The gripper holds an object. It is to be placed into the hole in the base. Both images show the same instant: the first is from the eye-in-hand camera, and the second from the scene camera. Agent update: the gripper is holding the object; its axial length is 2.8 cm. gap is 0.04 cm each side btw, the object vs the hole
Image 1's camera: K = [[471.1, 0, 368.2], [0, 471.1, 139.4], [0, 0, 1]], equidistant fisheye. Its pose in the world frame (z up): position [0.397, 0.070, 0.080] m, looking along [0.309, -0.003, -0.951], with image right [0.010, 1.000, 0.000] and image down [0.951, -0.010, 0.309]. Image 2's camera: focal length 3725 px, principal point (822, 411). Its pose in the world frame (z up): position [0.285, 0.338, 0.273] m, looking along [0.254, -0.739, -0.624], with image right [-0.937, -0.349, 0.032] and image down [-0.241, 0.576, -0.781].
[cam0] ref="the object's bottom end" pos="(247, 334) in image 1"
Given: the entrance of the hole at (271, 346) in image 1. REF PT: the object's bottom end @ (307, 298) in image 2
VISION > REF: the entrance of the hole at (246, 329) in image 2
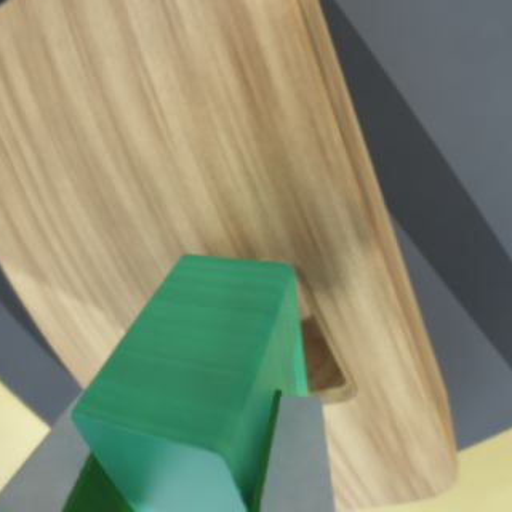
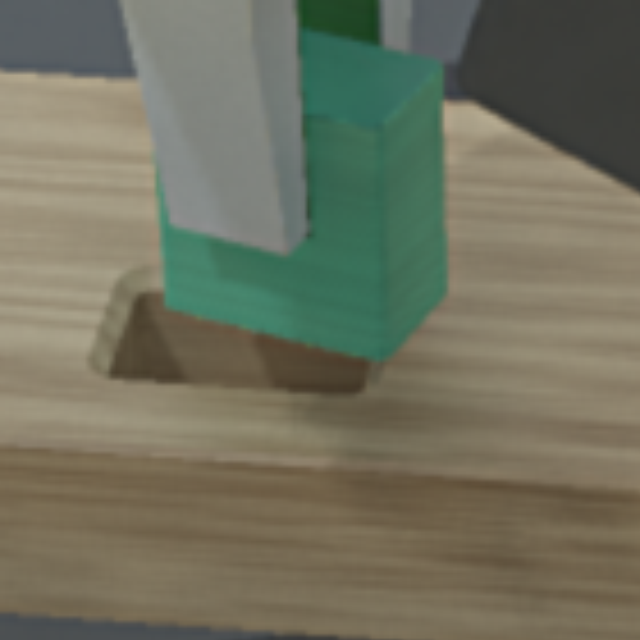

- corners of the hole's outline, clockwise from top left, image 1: (186, 287), (286, 266), (348, 393), (260, 406)
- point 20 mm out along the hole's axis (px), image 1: (246, 446)
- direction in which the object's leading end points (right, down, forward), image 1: [0.07, -0.33, 0.94]
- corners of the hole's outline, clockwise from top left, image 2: (136, 274), (385, 291), (360, 385), (102, 367)
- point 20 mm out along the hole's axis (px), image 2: (234, 179)
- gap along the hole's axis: 4.8 mm
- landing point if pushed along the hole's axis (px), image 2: (309, 334)
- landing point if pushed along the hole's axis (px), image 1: (254, 314)

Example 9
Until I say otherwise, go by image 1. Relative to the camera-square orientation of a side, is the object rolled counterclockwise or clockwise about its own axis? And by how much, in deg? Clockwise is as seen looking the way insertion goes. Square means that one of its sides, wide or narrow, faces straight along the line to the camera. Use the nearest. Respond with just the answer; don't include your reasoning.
counterclockwise, 24°

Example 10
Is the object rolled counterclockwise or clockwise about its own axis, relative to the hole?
clockwise

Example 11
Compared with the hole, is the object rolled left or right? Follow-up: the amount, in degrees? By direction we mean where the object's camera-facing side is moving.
right, 17°

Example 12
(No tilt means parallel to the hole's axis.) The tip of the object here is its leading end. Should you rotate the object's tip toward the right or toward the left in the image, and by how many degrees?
Toward the left, 4°

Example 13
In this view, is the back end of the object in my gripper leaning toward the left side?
Yes

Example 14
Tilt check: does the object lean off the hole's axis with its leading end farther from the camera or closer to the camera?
closer

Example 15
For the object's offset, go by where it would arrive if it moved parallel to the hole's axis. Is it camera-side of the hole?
Yes.
